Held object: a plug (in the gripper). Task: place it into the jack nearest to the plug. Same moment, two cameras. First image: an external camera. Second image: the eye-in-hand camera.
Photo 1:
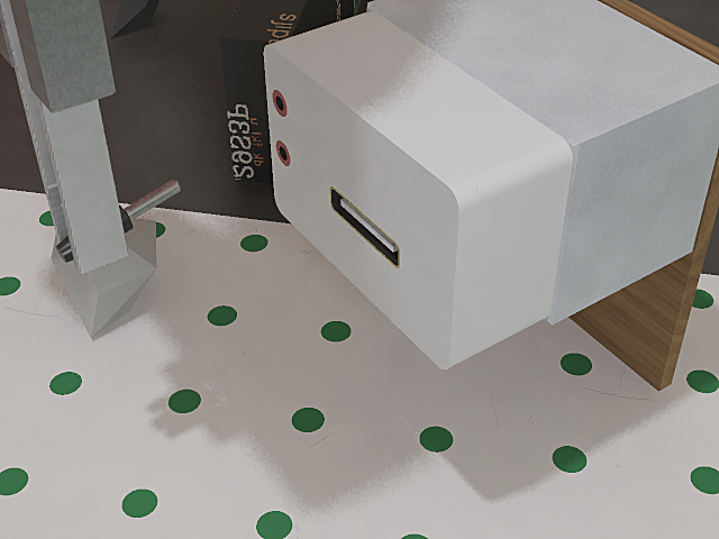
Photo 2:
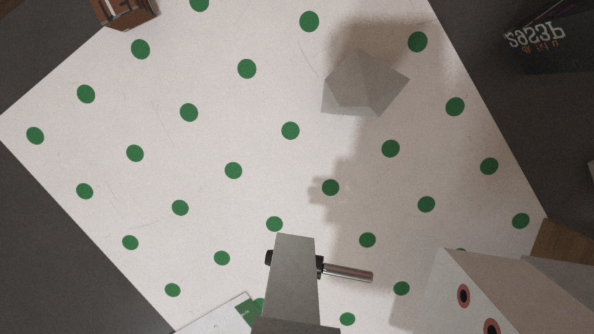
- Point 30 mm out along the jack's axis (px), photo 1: (194, 187)
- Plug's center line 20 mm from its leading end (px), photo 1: (119, 219)
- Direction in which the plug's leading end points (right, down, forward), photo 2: [0.98, 0.14, -0.16]
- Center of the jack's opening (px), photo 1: (283, 153)
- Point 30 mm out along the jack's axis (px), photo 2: (381, 283)
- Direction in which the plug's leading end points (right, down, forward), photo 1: [0.78, -0.53, 0.34]
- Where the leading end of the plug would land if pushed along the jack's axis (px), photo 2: (467, 292)
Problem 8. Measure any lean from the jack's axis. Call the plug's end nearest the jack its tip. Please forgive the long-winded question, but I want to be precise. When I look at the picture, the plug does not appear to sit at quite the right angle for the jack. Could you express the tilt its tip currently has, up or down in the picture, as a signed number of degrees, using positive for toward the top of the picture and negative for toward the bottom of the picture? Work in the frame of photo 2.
-2.2°
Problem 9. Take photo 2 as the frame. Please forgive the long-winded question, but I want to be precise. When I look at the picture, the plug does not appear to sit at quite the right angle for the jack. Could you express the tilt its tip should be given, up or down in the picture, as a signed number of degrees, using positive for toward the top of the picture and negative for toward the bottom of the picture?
+2.2°
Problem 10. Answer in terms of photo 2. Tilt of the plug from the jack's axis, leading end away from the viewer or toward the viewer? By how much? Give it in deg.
10.2° toward
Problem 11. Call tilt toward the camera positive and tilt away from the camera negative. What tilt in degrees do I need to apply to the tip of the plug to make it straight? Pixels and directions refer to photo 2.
-10.2°
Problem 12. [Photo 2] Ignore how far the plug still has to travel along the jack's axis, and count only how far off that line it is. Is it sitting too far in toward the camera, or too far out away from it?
Too far in toward the camera
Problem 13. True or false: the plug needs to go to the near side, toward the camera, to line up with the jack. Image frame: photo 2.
False
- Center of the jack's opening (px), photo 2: (463, 296)
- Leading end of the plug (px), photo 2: (372, 277)
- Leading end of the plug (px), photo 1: (178, 184)
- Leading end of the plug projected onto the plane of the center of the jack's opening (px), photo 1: (279, 146)
